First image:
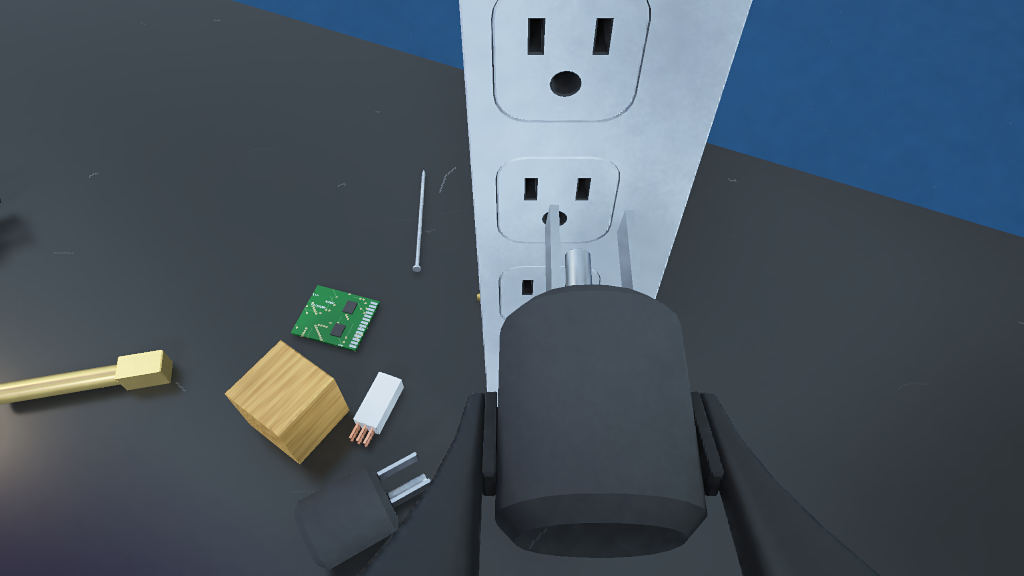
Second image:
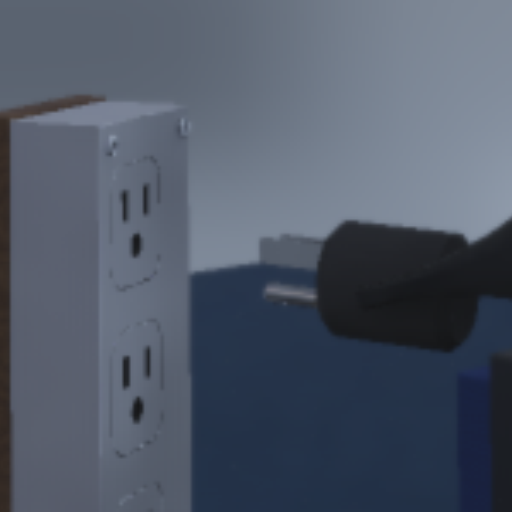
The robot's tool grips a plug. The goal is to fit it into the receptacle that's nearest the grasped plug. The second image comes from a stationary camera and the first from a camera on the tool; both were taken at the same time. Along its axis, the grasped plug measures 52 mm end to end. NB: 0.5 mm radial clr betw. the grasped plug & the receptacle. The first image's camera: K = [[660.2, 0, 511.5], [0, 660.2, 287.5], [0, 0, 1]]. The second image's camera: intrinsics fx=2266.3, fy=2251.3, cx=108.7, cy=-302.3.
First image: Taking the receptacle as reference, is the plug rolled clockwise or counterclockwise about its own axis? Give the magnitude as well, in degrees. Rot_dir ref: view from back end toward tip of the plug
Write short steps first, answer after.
Across its tip, its midline runs from (543, 232) to (622, 237)
Matched to the receptacle, that would run from (543, 234) to (623, 235)
So it's rolled about 5° clockwise
Answer: Clockwise, 5°
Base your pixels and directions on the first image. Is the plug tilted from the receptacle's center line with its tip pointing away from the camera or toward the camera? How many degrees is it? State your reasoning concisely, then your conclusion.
Tip at (583, 235)
50 mm back along its center line: (598, 528)
If it were straight, that would be at (605, 524)
The difference has a component of 3.8 px away from the camera
At about 1.95 px/mm, that's 3.8 / 1.95 = 1.9 mm
Its back end leans asin(1.9 / 50) = 2° that way, so its tip points toward the camera
Answer: Toward, 2°
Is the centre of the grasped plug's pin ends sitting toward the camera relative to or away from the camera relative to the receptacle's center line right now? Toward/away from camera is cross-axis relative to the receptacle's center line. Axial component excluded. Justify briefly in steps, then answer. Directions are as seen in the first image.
The first image: tip at (583, 235), receptacle at (567, 59)
The second image: tip at (269, 268), receptacle at (135, 222)
Let g be the gap along the axis, d the offset away from the first image's camera, and s the offset to the right in the first image
s ≈ 0.4 mm
In the first image it looks 29.6 mm out along the axis: 0.6 g + 0.8 d = 29.6
In the second image it looks 34.5 mm out along the axis: 0.9 g + 0.14 d + 0.42 s = 34.5
Solving: g = 36.7 mm, d = 9.5 mm
Answer: Away
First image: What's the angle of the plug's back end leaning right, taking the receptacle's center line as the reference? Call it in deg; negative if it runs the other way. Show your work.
Tip at (583, 235)
50 mm back along its center line: (598, 528)
If it were straight, that would be at (605, 524)
The difference has a component of 7.2 px left
At about 7.41 px/mm, that's 7.2 / 7.41 = 1.0 mm
Its back end leans asin(1.0 / 50) = 1° that way, so its tip points right
Answer: -1
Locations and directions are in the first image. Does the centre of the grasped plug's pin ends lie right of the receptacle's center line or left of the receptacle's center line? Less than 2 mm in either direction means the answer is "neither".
neither
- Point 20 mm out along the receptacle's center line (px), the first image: (572, 129)
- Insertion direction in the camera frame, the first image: [0.00, -0.83, 0.56]
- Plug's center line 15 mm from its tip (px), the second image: (324, 275)
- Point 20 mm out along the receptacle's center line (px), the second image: (205, 227)
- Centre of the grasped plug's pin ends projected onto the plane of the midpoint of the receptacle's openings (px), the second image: (139, 257)
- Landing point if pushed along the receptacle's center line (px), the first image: (572, 97)
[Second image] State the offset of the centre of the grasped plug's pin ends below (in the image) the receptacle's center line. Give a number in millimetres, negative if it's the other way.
8.9
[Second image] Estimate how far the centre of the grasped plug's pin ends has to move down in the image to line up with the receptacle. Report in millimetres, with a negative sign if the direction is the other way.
-8.9
